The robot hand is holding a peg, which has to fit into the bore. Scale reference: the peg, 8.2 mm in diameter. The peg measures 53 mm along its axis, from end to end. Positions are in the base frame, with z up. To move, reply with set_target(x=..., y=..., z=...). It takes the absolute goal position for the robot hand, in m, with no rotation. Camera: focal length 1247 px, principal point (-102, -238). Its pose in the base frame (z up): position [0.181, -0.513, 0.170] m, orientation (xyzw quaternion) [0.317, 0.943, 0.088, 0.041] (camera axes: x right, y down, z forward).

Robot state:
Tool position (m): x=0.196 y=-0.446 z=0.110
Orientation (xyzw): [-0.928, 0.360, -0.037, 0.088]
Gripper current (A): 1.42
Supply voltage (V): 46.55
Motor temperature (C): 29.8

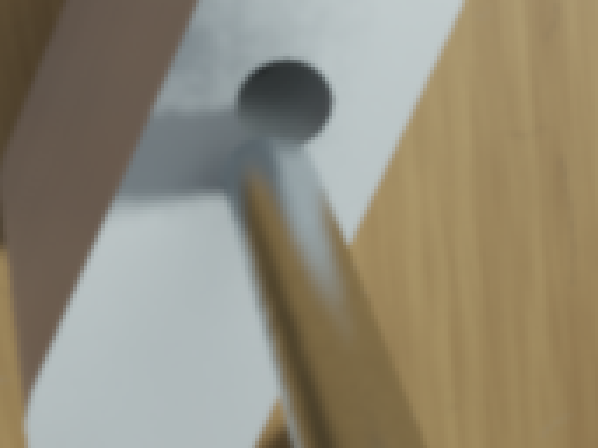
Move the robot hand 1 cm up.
set_target(x=0.196, y=-0.446, z=0.120)

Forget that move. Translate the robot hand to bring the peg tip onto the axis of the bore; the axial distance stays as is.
set_target(x=0.191, y=-0.449, z=0.110)
